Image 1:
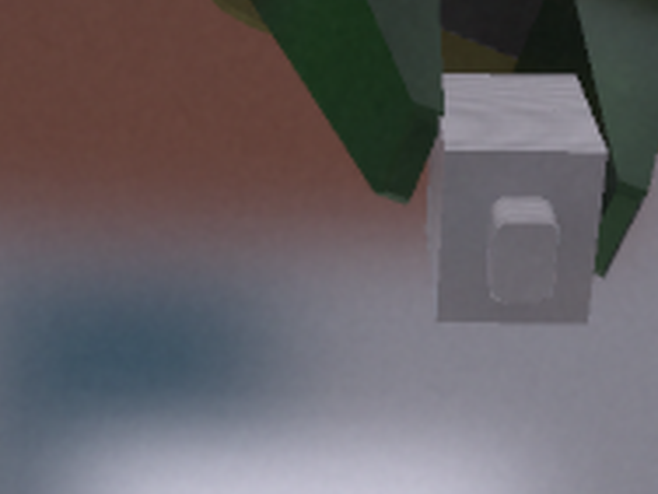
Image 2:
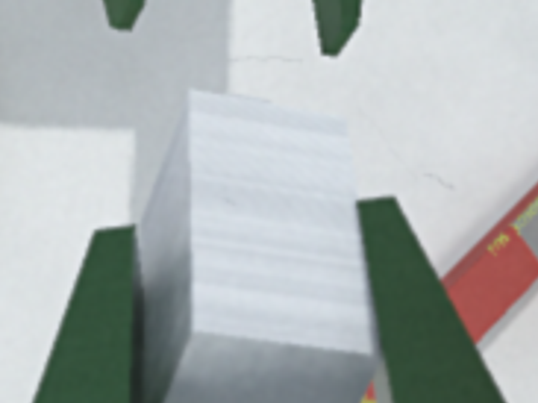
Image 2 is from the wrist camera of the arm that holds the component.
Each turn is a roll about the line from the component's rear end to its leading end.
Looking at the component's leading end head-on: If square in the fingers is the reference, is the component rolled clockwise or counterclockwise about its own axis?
counterclockwise
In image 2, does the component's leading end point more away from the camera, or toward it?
away
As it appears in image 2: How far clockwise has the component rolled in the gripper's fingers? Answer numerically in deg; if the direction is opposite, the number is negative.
20
